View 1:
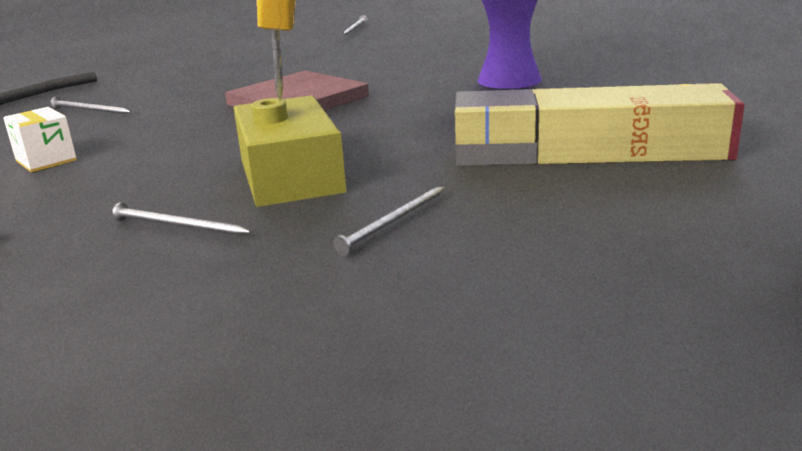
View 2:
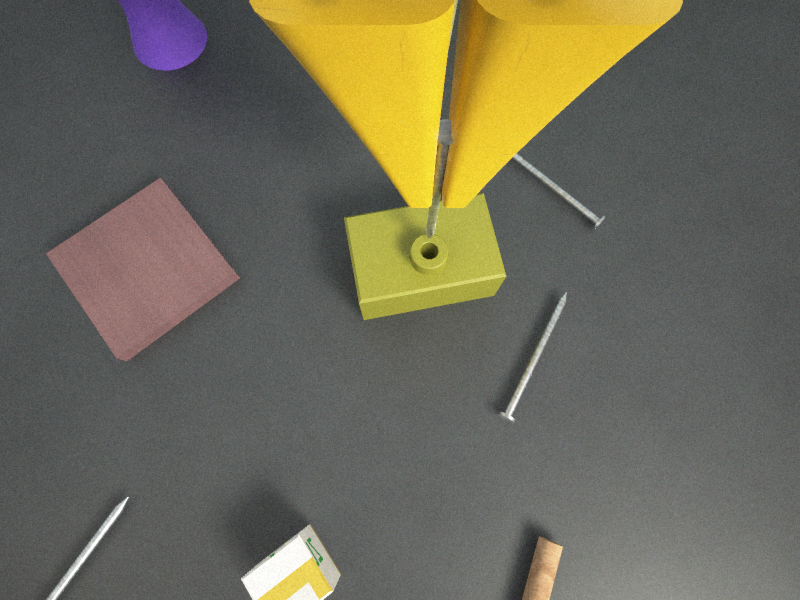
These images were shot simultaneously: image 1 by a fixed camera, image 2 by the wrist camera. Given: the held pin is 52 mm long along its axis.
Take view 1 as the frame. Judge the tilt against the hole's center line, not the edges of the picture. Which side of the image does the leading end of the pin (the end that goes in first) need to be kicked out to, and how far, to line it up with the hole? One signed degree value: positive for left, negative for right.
-3.4°

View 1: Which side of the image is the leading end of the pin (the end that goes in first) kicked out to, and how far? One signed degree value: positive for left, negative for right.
3.4°

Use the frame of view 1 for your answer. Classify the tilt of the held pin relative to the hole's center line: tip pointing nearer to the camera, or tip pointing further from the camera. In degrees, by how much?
further, 1.1 deg

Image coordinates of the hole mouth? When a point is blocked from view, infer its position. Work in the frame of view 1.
(268, 102)

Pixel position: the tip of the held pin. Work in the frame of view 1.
(280, 101)

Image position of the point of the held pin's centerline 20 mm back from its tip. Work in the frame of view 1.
(276, 45)

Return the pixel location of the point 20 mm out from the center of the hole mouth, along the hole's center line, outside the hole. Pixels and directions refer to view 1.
(261, 46)

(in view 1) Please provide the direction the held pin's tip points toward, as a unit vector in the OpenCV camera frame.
[-0.01, 0.90, 0.43]

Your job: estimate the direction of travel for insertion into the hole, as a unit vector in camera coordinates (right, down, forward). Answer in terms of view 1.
[0.05, 0.90, 0.43]

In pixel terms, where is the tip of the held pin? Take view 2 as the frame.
(429, 238)

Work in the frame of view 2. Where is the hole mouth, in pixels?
(429, 250)

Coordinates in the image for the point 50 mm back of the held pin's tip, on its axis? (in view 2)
(444, 137)

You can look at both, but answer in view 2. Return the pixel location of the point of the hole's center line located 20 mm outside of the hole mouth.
(433, 223)

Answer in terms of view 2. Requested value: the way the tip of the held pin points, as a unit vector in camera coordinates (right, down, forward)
[-0.01, 0.34, 0.94]

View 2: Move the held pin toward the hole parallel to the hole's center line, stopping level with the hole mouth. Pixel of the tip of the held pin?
(429, 238)

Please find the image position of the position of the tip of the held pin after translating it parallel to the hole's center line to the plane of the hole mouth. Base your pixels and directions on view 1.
(280, 101)
